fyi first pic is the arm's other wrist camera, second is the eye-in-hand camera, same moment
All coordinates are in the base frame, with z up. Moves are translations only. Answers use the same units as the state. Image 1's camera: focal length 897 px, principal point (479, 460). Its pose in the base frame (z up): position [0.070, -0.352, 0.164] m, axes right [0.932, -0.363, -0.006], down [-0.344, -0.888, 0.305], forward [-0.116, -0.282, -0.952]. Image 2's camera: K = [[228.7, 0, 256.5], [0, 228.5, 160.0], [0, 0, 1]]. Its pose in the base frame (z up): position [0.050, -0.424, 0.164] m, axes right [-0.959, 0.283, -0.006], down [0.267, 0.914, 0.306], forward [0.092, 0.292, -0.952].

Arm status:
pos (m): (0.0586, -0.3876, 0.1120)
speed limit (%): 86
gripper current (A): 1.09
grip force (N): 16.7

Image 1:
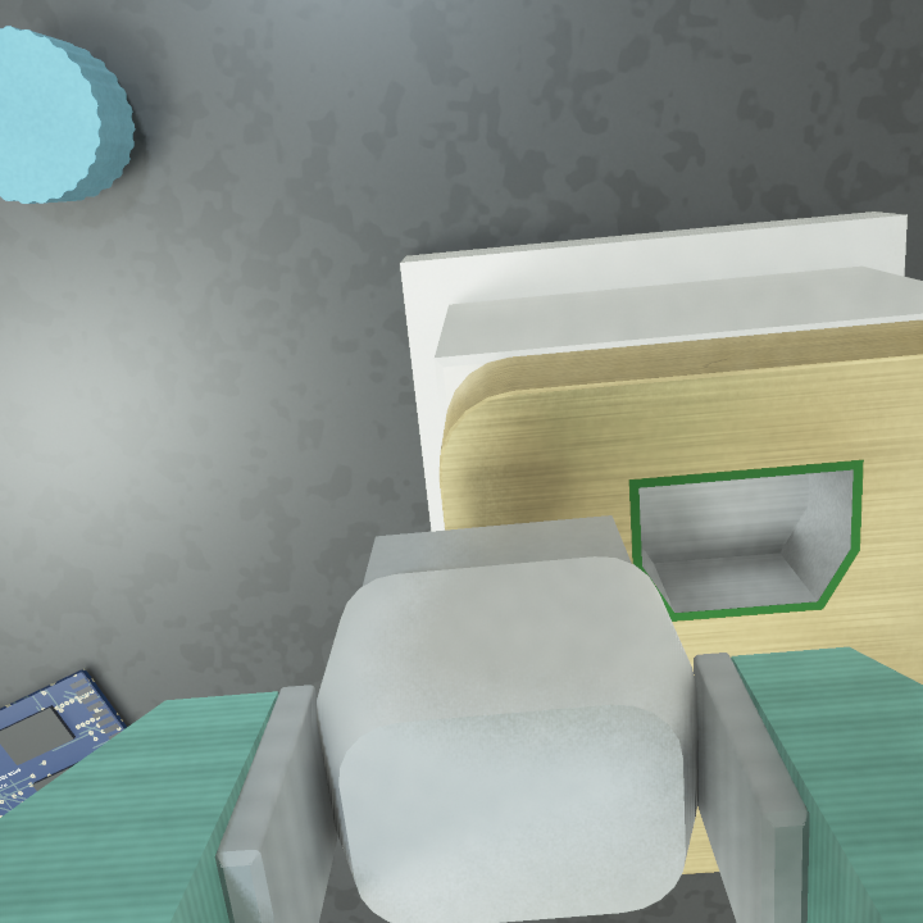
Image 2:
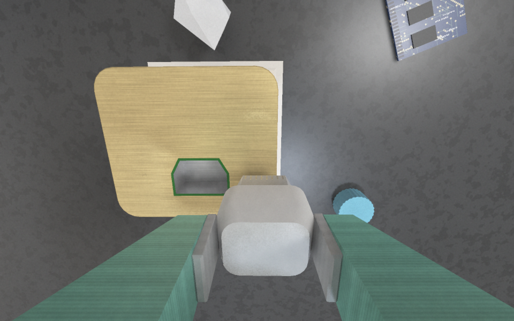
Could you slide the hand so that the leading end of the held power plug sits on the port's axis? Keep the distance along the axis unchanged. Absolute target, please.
(0.0828, -0.3965, 0.1120)
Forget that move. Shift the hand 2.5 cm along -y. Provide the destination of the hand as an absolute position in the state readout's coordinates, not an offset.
(0.0586, -0.4126, 0.1120)
